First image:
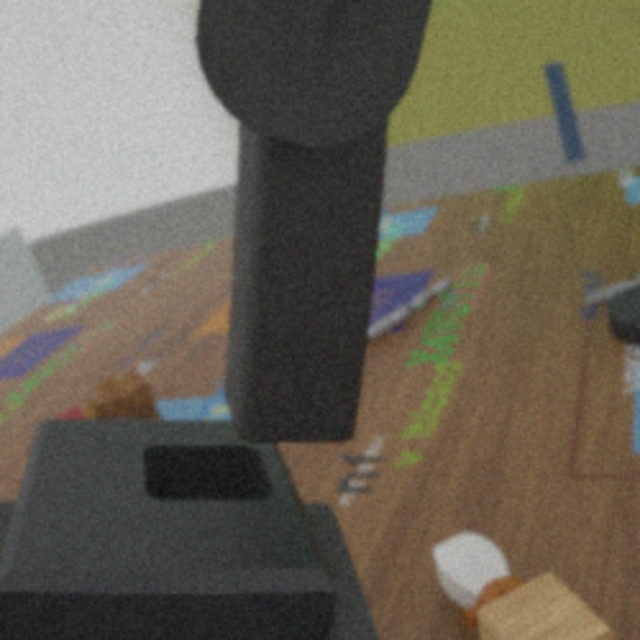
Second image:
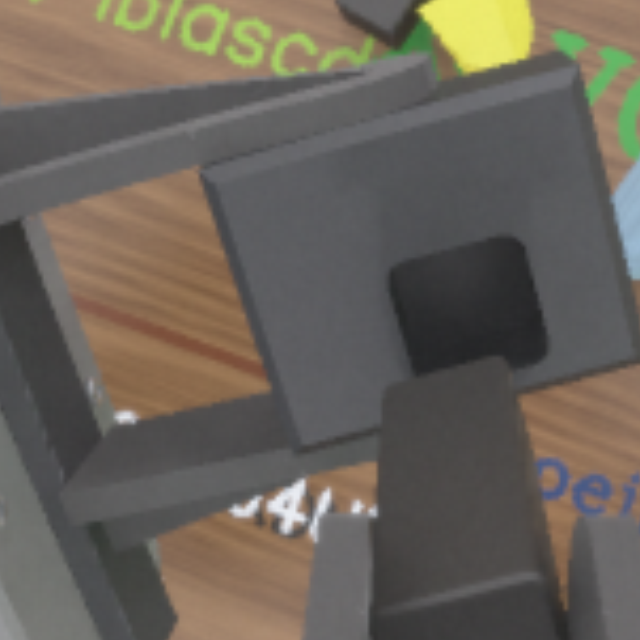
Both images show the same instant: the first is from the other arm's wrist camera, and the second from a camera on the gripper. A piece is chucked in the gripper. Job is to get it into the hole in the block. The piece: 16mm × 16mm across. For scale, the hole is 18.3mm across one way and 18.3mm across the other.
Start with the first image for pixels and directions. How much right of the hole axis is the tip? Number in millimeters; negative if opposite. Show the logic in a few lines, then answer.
Tip at (286, 418), hole at (205, 471)
Gap along the axis ≈ 10.4 mm
Pushed straight in, it lands at (279, 485)
Its miss has a component of 74.9 px right
Scale that way ≈ 6.83 px/mm
Offset = 74.9 / 6.83 = 11.0 mm
Answer: +11.0
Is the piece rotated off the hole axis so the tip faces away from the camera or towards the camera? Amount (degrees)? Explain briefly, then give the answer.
If it were straight, the piece would be seen about 68° from end-on
It's seen about 66° from end-on
Its tail end leans 68 - 66 = 2° towards the camera, so its tip points away from the camera
Answer: 2 degrees away
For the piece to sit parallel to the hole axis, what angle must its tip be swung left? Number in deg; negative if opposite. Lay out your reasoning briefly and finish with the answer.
Tip at (286, 418)
30 mm back along its center line: (305, 202)
If it were straight, that would be at (303, 201)
The difference has a component of 1.6 px right
At about 7.83 px/mm, that's 1.6 / 7.83 = 0.2 mm
Its tail end leans asin(0.2 / 30) = 0° that way
Answer: 0
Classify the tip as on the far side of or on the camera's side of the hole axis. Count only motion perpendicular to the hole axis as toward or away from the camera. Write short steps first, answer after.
The first image: tip at (286, 418), hole at (205, 471)
The second image: tip at (459, 426), hole at (469, 314)
Let g be the gap along the axis, d the offset away from the first image's camera, and s the offset to the right in the first image
s ≈ 11.0 mm
In the first image it looks 7.9 mm out along the axis: 0.9 g + 0.44 d - 0.02 s = 7.9
In the second image it looks -3.9 mm across the axis (right is positive): 0.99 d - 0.1 s = -3.9
Solving: g = 10.4 mm, d = -2.8 mm
Answer: camera's side
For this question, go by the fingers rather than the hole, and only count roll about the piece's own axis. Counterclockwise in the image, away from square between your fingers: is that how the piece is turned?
Yes
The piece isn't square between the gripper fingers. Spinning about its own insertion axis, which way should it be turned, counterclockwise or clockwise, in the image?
clockwise
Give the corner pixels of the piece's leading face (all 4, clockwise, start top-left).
(226, 397), (325, 398), (352, 442), (241, 442)
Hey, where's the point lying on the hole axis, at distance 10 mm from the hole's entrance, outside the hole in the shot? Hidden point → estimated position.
(209, 408)
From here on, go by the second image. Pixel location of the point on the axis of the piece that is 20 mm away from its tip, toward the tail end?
(464, 498)
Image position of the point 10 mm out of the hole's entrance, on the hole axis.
(474, 339)
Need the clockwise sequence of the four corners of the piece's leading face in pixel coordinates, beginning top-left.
(384, 388), (502, 356), (532, 463), (419, 492)
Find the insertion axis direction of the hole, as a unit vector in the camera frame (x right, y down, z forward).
[-0.06, -0.39, 0.92]
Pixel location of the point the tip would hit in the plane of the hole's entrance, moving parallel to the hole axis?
(455, 395)
